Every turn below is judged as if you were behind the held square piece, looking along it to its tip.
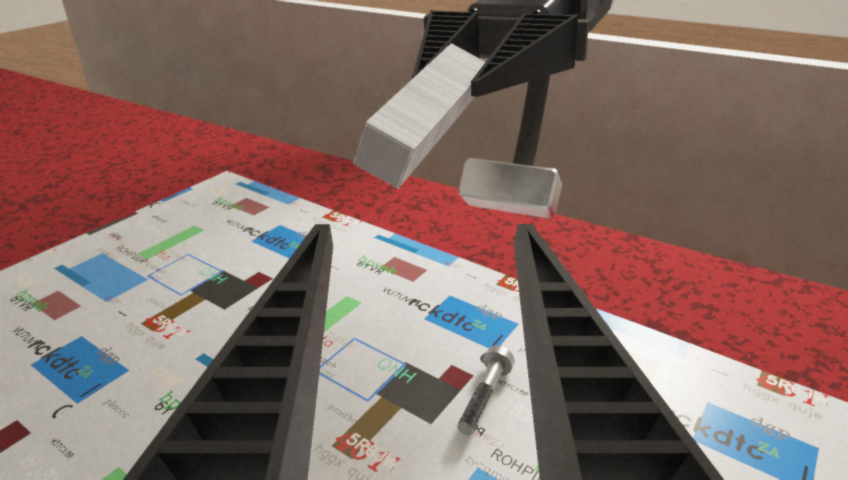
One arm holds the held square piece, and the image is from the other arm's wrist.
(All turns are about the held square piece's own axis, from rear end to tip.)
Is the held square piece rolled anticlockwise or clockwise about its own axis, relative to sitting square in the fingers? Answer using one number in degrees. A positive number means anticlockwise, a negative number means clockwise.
26
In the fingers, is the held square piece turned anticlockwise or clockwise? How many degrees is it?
anticlockwise, 26°
